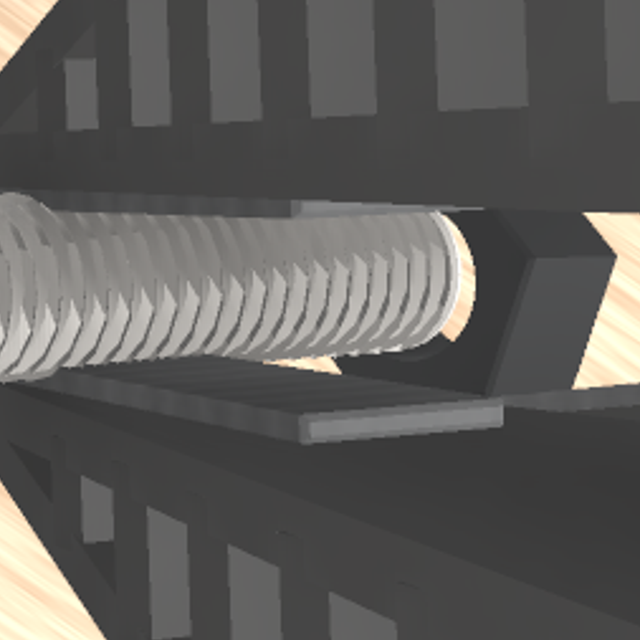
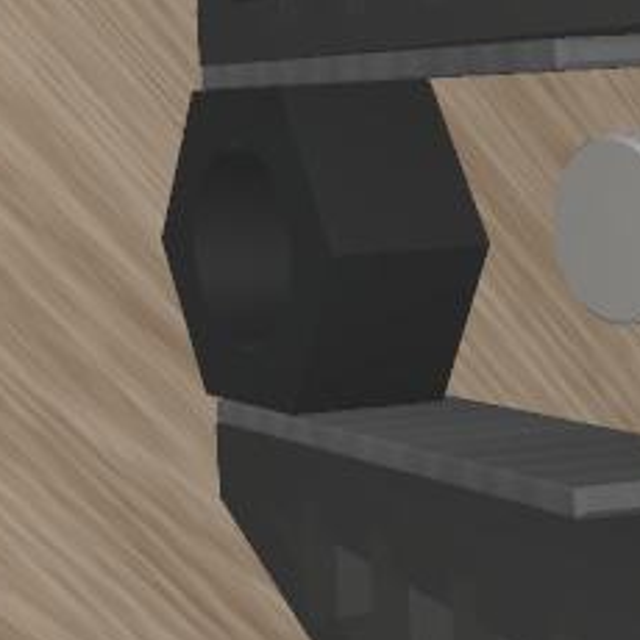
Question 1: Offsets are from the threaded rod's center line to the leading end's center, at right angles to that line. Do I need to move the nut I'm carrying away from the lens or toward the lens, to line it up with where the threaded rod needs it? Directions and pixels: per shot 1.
I need to move it toward the lens.
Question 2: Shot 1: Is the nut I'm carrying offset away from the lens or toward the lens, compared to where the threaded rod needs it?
It's offset away from the lens.
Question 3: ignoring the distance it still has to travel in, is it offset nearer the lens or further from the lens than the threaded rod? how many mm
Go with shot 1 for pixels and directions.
further from the lens, 6 mm
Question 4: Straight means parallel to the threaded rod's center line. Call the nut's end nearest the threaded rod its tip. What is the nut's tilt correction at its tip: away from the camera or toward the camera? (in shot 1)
The tip needs 2.2° away from the camera.
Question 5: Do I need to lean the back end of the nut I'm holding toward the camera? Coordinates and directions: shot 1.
Yes.
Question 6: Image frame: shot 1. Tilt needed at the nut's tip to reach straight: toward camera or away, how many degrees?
Away, 2.2°
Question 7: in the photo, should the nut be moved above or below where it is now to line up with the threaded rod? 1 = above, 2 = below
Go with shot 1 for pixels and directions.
1
